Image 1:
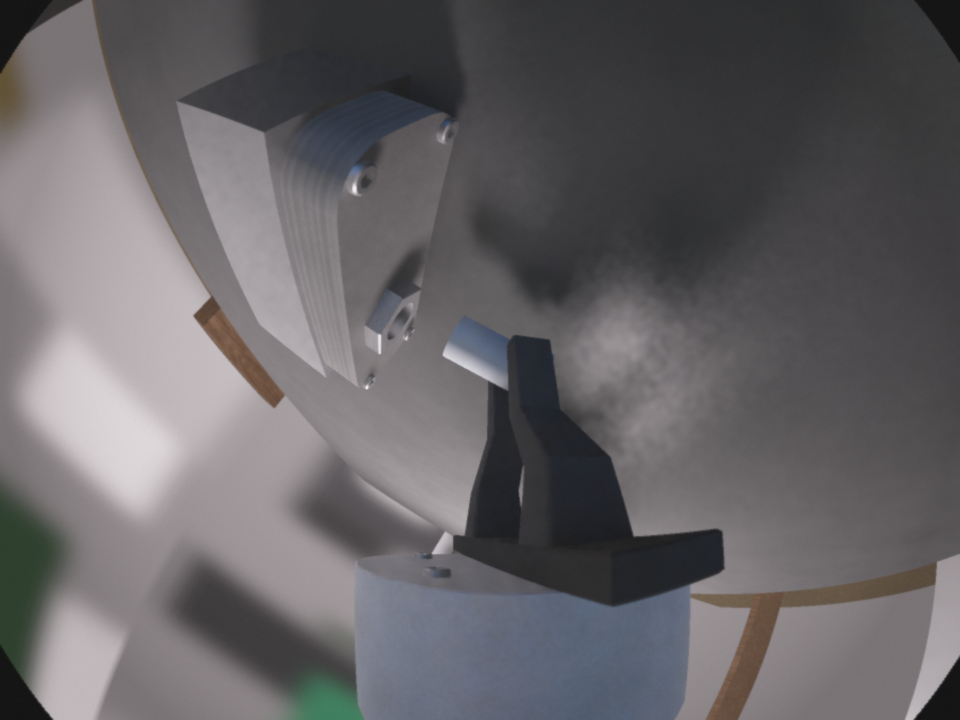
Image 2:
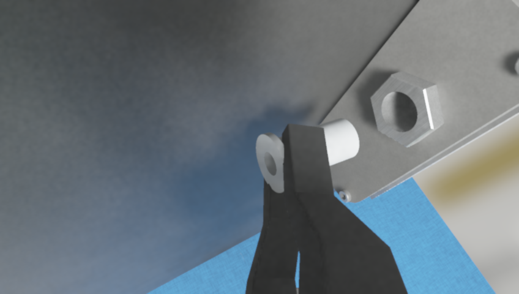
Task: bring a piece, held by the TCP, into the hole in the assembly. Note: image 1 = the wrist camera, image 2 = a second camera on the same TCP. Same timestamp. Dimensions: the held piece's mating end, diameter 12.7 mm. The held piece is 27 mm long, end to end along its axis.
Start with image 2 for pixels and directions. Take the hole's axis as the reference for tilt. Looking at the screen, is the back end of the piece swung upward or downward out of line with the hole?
upward
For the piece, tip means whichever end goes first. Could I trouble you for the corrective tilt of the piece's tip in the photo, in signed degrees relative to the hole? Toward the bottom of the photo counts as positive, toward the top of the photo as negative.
-4°
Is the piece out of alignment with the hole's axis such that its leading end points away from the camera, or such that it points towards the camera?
towards
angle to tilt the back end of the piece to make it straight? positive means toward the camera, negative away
+3°
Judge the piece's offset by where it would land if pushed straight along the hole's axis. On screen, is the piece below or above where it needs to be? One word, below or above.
below
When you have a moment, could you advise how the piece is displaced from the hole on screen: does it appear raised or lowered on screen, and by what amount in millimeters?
Lowered, 0.8 mm
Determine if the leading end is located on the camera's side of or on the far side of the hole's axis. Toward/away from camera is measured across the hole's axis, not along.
far side
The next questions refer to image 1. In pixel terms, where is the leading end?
[454, 335]
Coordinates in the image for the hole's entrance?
[400, 321]
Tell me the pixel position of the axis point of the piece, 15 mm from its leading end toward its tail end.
[502, 361]
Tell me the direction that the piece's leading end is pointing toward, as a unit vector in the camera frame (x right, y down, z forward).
[-0.88, -0.47, 0.01]
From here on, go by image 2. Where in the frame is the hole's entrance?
[398, 112]
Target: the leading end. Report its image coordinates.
[344, 138]
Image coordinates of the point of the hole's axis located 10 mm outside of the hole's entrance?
[376, 121]
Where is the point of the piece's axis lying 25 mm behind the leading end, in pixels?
[274, 162]
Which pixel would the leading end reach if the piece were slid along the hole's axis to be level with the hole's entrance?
[381, 122]
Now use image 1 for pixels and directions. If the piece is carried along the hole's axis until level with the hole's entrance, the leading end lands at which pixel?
[404, 303]
